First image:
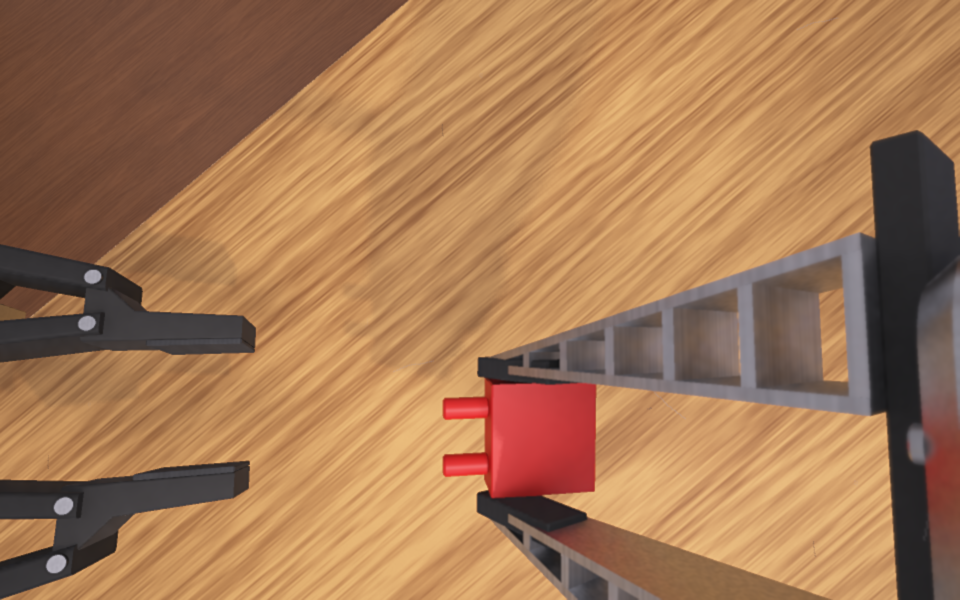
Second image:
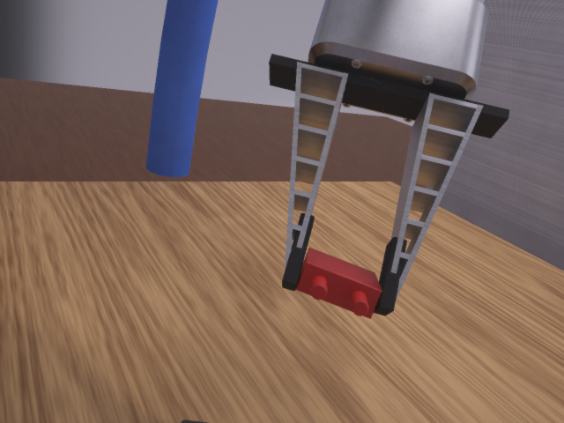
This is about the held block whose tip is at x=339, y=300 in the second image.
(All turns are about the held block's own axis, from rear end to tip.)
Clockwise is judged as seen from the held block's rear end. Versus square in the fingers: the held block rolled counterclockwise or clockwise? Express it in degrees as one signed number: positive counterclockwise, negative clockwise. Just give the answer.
+6.6
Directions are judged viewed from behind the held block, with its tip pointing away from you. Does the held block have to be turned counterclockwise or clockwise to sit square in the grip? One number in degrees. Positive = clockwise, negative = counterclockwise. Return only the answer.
+6.6
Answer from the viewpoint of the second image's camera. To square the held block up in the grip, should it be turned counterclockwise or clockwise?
Counterclockwise
